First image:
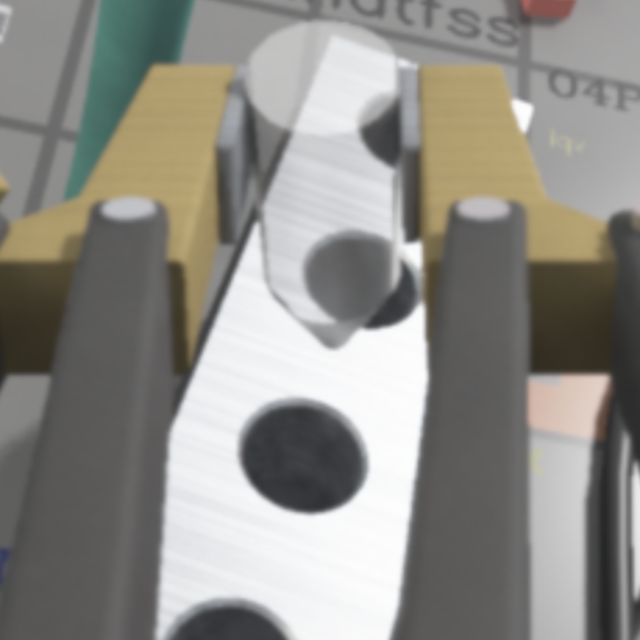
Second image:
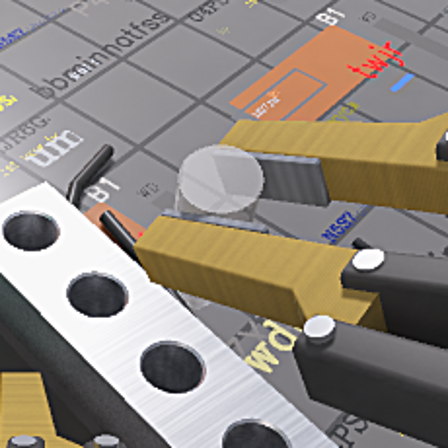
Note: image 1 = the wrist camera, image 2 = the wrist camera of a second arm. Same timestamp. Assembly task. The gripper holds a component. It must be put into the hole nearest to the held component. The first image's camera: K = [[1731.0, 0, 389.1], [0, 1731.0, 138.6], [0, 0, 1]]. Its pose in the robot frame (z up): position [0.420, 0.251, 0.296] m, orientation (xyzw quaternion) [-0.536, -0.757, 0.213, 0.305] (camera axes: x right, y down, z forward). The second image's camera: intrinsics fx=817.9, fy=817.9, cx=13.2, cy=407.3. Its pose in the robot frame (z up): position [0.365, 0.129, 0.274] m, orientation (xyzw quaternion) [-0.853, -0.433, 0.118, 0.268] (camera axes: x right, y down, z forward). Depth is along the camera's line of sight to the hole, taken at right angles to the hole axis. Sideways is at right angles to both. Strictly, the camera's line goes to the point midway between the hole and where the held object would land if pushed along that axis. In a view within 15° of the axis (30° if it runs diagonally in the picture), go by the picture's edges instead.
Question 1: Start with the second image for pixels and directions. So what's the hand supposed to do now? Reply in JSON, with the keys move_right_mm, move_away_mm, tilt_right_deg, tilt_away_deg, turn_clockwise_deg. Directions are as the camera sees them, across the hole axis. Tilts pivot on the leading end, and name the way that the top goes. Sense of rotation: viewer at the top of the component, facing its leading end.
{"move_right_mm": -0.8, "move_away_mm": 2.6, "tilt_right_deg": 4, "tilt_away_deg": 13, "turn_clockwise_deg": 0}
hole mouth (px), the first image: [303, 454]
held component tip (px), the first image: [334, 337]
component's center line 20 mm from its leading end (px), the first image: [330, 241]
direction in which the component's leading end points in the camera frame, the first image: [0.00, 0.66, 0.75]
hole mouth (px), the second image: [172, 366]
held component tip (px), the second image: [196, 302]
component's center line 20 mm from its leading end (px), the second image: [204, 258]
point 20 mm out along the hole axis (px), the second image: [186, 322]
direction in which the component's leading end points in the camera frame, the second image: [0.11, 0.39, 0.92]
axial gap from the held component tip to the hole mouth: 31.2 mm
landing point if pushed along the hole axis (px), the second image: [173, 374]
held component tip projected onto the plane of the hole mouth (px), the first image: [287, 462]
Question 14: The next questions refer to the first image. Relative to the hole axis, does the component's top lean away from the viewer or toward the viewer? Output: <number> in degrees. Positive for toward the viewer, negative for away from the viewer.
4
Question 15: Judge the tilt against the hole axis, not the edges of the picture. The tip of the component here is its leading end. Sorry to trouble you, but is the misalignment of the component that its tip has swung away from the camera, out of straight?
Yes
